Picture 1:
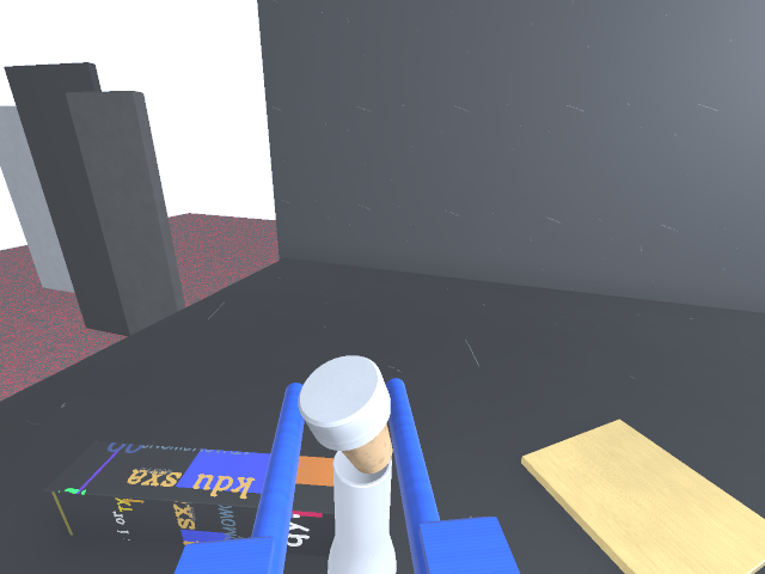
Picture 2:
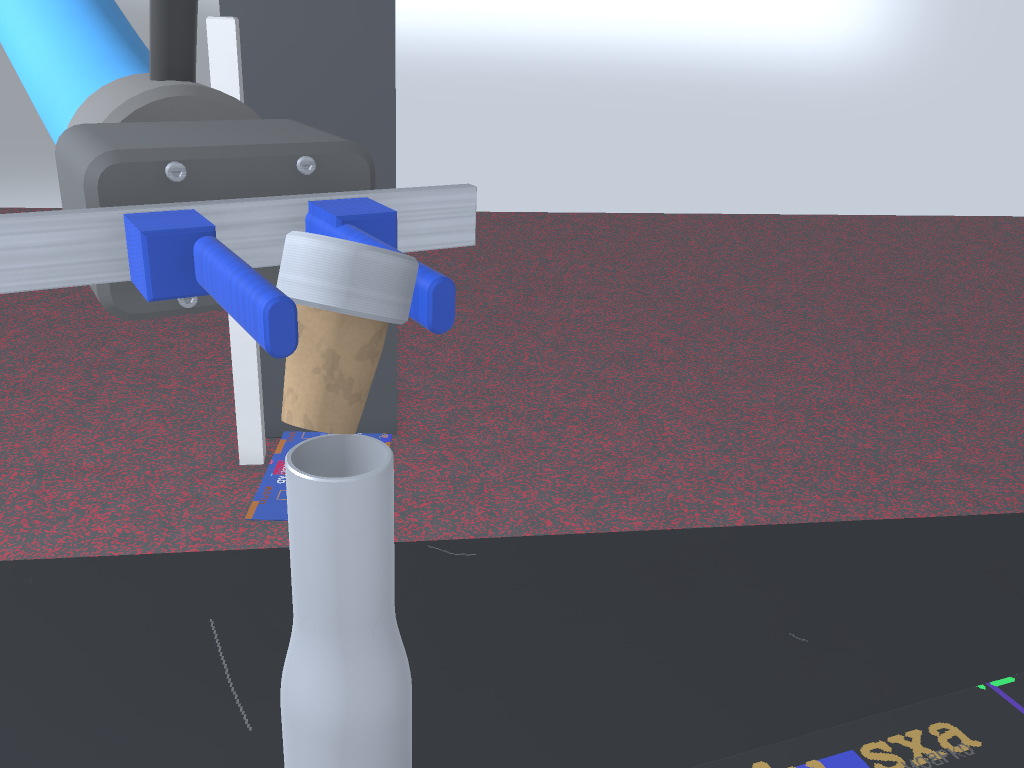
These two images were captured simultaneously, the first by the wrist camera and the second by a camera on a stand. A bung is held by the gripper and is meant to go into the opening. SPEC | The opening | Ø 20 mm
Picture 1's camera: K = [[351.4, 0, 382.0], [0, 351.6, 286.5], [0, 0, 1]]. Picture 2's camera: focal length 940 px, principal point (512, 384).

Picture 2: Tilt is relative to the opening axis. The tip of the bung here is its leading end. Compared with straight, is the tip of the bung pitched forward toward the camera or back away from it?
The tip is pitched forward toward the camera.

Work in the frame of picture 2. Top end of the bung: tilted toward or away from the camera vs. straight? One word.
away

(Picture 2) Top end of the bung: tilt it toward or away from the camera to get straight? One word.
toward

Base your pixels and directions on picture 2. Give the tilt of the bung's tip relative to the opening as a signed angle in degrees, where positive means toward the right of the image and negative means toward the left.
-13°

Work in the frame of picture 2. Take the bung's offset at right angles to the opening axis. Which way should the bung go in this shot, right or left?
It should go right.

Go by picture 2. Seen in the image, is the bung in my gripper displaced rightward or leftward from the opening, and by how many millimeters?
Leftward, 4.1 mm

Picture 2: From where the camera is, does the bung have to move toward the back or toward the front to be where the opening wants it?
front
